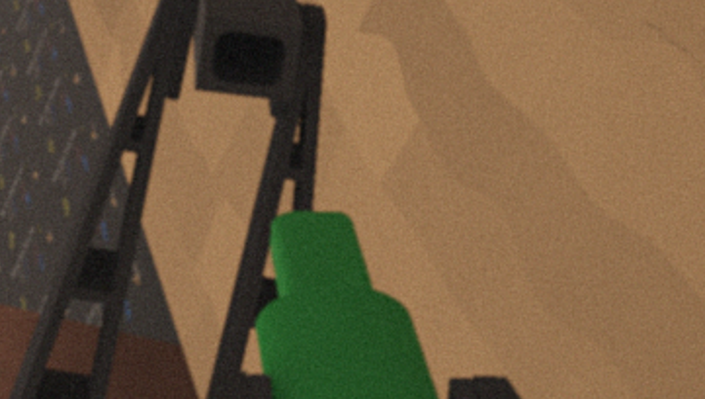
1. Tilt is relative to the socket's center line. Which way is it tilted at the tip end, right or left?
left
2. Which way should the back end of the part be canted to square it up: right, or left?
It should be canted left.
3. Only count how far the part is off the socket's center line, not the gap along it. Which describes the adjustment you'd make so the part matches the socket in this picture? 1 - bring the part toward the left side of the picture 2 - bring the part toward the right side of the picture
1
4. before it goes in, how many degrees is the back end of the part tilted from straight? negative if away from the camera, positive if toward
-2°
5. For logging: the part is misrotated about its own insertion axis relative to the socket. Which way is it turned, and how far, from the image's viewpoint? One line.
counterclockwise 7 degrees
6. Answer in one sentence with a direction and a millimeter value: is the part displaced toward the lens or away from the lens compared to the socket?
It is displaced 1.6 mm away from the lens.
